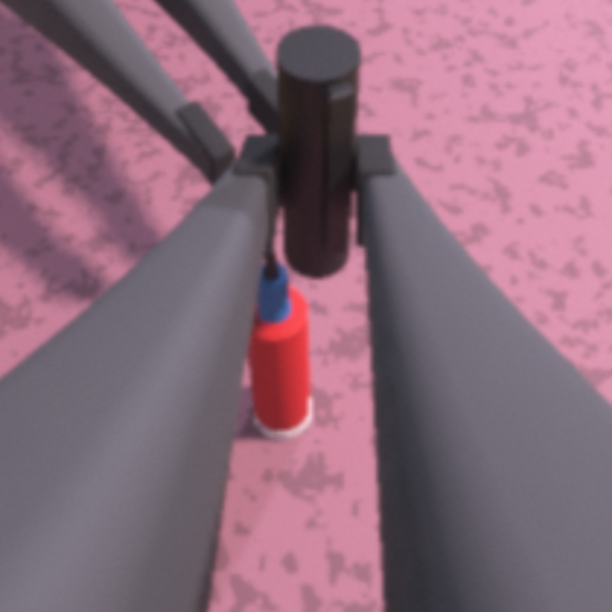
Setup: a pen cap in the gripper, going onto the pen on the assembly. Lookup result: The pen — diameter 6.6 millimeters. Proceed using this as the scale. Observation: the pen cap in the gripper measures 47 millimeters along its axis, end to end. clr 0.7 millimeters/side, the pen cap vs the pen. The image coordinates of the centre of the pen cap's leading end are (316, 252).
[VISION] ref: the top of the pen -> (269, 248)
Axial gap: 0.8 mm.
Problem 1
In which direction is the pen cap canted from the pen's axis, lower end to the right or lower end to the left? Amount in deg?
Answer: left, 1°
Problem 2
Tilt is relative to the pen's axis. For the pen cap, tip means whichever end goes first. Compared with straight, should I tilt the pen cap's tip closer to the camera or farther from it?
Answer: Closer to the camera.
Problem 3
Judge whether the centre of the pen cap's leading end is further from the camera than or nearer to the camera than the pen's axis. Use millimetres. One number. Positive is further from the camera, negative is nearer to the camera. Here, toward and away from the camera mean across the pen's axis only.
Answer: -2.2
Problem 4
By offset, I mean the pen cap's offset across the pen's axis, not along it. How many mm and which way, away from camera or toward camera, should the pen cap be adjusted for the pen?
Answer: 2.2 mm away from the camera.
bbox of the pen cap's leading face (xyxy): [283, 226, 349, 280]
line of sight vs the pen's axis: 38°
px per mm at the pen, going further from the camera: 4.4
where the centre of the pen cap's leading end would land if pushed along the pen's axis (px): (316, 255)
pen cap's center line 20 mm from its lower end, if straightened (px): (314, 175)
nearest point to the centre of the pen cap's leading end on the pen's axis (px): (269, 245)
